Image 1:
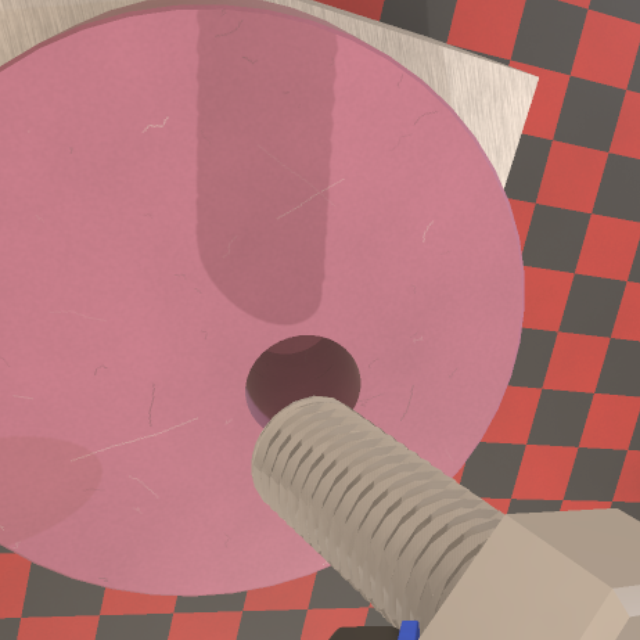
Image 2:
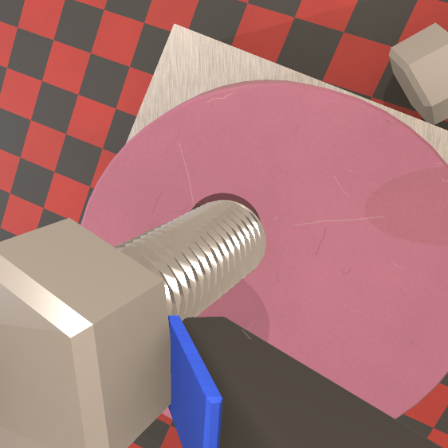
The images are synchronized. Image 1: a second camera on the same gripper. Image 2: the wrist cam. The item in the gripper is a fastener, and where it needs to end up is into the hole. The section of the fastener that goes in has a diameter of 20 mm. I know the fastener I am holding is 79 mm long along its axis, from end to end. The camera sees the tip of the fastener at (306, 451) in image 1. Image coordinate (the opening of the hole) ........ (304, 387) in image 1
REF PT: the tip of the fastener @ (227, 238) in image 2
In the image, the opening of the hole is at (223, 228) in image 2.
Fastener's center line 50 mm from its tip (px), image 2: (116, 307)
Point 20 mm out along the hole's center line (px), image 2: (220, 251)
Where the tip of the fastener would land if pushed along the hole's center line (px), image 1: (297, 404)
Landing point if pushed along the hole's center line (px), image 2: (229, 219)
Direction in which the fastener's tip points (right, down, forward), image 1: [-0.63, -0.19, 0.75]
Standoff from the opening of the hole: 18 mm
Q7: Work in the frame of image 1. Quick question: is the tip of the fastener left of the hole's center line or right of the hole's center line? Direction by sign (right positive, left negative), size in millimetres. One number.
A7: -2
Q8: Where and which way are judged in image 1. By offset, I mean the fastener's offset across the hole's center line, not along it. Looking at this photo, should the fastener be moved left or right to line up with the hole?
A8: It should be moved right.
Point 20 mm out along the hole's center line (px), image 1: (314, 438)
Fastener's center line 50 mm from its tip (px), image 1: (484, 599)
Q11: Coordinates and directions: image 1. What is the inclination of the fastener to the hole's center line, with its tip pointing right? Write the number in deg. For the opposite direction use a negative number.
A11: -21
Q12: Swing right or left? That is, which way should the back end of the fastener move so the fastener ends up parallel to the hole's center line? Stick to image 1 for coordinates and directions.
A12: Left
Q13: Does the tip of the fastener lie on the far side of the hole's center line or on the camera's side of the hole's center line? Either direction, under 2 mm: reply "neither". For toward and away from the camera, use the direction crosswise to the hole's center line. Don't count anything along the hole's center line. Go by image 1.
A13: Far side
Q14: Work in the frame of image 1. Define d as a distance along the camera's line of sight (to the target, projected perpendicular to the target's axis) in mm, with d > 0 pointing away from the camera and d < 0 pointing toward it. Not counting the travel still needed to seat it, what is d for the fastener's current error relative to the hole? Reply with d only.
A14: 3
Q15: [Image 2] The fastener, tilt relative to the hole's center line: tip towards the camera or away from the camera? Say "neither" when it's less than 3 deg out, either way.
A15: neither
